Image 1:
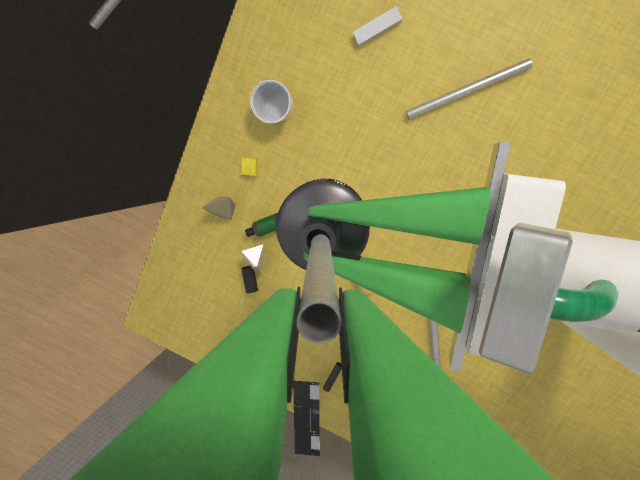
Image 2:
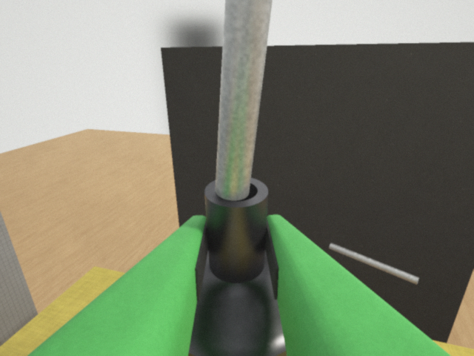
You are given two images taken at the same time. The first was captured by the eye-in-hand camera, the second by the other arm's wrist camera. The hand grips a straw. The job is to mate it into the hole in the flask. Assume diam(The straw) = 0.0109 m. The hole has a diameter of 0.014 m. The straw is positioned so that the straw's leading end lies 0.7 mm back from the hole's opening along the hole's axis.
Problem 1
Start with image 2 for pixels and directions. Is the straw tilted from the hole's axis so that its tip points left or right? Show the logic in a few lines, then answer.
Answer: Tip at (232, 190)
50 mm back along its center line: (247, 12)
If it were straight, that would be at (229, 11)
The difference has a component of 18.0 px right
At about 4.19 px/mm, that's 18.0 / 4.19 = 4.3 mm
Its tail end leans asin(4.3 / 50) = 5° that way, so its tip points left
So: left
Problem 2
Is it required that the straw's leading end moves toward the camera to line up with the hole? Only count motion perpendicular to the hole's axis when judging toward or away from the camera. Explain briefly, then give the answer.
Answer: Image 2: tip at (232, 190), hole at (236, 190)
Image 1: tip at (320, 243), hole at (318, 240)
Let g be the gap along the axis, d the offset away from image 2's camera, and s the offset to the right in image 2
s ≈ -1.4 mm
In image 2 it looks -0.2 mm out along the axis: 0.87 g + 0.49 d = -0.2
In image 1 it looks 1.9 mm across the axis (right is positive): -0.97 d - 0.22 s = 1.9
Solving: g = 0.7 mm, d = -1.6 mm
So: no
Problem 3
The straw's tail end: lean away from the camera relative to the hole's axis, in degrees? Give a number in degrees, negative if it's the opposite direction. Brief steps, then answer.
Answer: If it were straight, the straw would be seen about 61° from end-on
It's seen about 57° from end-on
Its tail end leans 61 - 57 = 4° toward the camera, so its tip points away from the camera
So: -4
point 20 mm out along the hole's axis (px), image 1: (315, 248)
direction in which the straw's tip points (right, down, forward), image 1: [-0.02, -0.15, 0.99]
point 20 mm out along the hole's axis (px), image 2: (236, 131)
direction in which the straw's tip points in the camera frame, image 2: [-0.09, 0.85, 0.51]
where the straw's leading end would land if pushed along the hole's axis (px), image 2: (232, 192)
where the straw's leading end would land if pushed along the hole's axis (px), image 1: (320, 243)
